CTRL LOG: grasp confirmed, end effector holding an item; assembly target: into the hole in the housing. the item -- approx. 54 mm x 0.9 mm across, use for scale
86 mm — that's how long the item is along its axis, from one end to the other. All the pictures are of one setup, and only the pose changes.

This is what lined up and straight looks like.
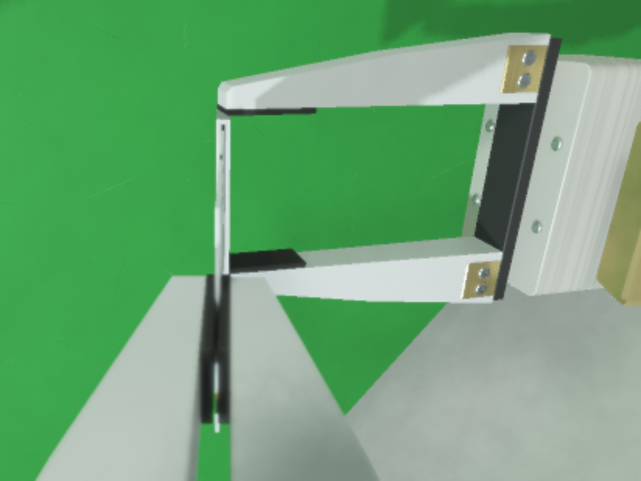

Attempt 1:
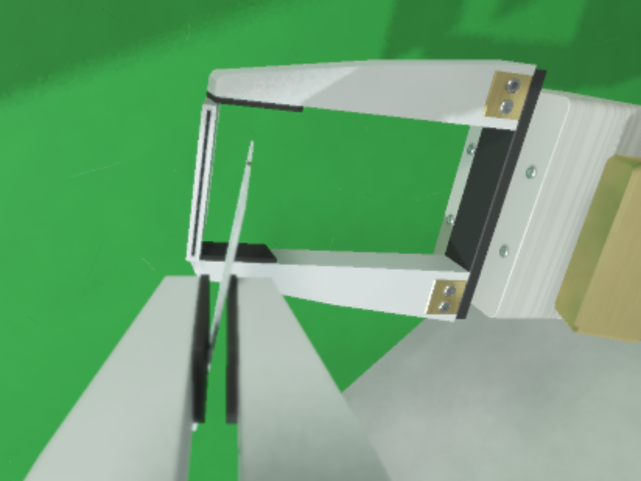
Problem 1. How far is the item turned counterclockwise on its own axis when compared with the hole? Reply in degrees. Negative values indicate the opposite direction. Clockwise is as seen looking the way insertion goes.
-4
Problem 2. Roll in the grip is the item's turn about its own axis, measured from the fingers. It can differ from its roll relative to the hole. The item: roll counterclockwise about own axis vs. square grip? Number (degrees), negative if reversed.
-11

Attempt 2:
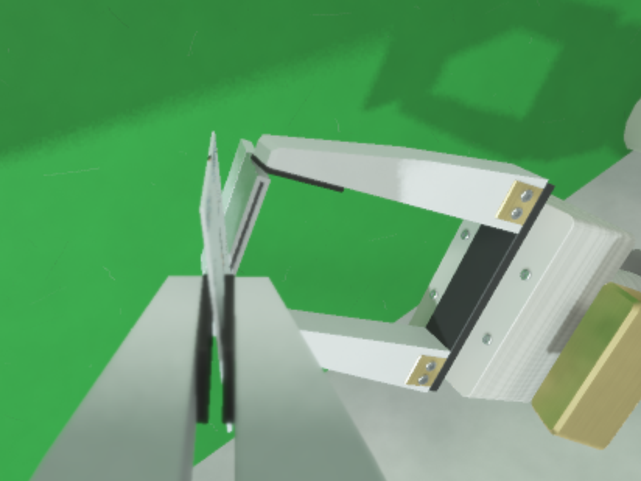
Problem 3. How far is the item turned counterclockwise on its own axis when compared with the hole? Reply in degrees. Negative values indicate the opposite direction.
24
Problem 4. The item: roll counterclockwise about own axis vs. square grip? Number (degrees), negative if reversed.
6

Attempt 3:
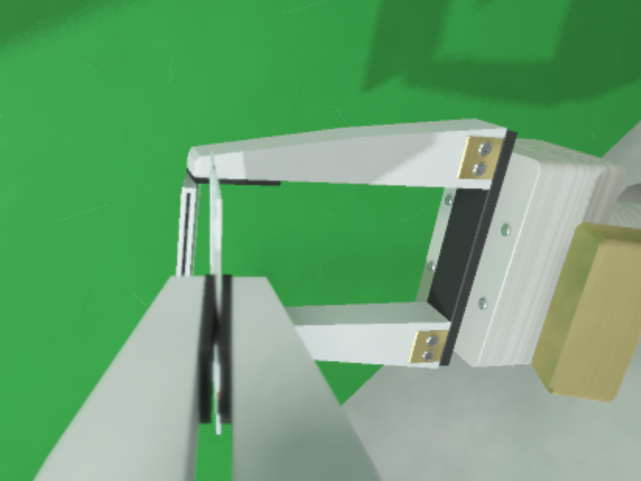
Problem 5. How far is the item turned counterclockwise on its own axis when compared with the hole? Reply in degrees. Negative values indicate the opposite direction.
5
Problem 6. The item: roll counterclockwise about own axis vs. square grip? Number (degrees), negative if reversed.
0

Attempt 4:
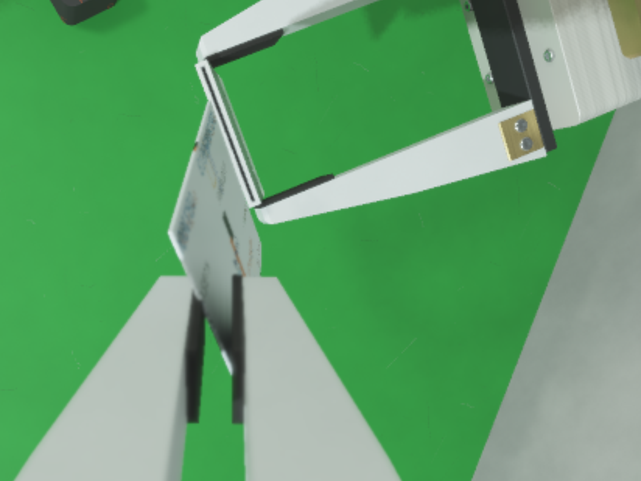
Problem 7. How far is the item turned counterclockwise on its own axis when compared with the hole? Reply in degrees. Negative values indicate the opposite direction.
-4
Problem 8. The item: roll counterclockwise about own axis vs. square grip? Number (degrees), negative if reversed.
19

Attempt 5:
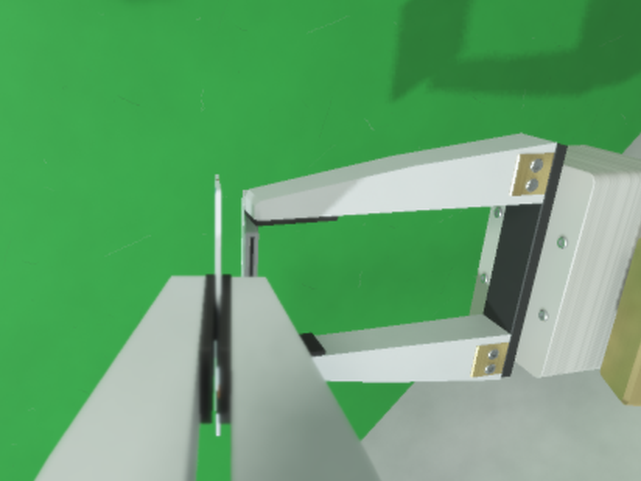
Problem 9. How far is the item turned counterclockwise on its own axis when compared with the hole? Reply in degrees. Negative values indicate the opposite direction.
0
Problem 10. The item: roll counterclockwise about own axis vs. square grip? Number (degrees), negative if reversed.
0

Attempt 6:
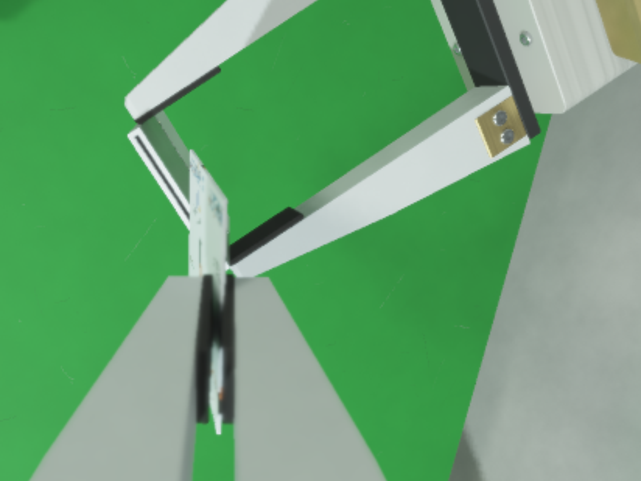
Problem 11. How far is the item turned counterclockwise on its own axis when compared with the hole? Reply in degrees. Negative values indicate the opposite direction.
-33
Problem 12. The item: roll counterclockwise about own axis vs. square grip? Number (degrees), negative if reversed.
-1

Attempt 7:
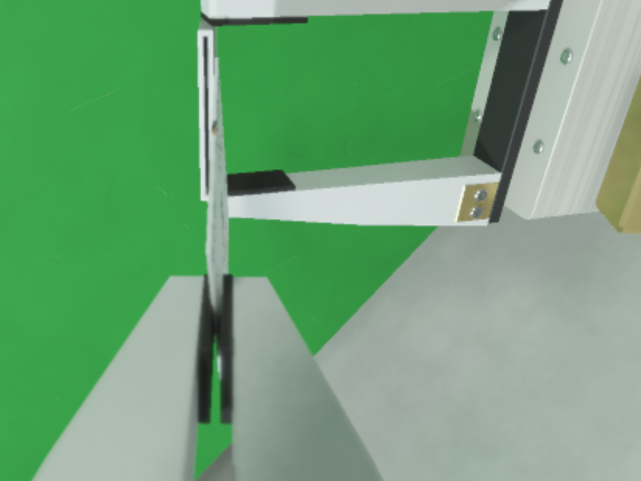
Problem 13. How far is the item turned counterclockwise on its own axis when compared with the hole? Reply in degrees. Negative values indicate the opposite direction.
4
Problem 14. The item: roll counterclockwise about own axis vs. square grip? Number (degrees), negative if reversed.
4
